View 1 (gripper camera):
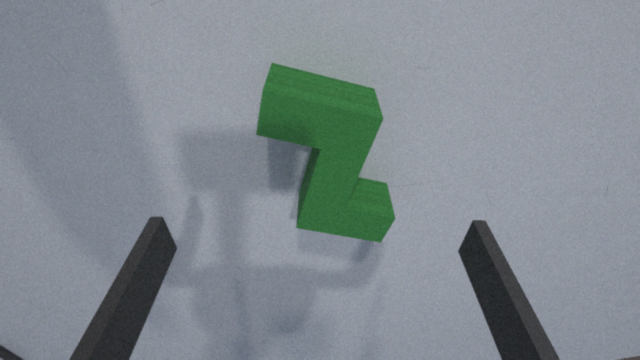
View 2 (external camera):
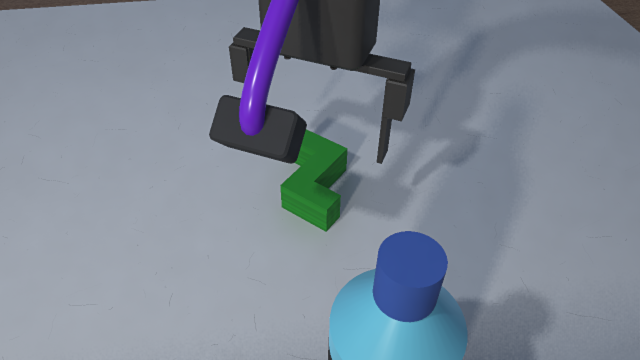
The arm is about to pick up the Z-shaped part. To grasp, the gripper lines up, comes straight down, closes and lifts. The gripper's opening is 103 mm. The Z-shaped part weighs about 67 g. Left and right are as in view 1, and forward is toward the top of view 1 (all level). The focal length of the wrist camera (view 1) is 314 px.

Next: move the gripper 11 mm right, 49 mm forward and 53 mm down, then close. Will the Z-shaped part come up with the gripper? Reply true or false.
false

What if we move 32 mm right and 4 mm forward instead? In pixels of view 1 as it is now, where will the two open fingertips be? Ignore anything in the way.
(262, 223) and (561, 226)

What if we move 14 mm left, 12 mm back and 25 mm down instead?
(168, 203) and (403, 206)

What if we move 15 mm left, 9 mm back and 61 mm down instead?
(190, 152) and (388, 154)

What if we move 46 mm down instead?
(207, 154) and (429, 157)

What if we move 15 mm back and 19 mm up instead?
(165, 302) and (469, 305)

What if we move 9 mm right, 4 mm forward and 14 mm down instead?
(206, 195) and (477, 198)
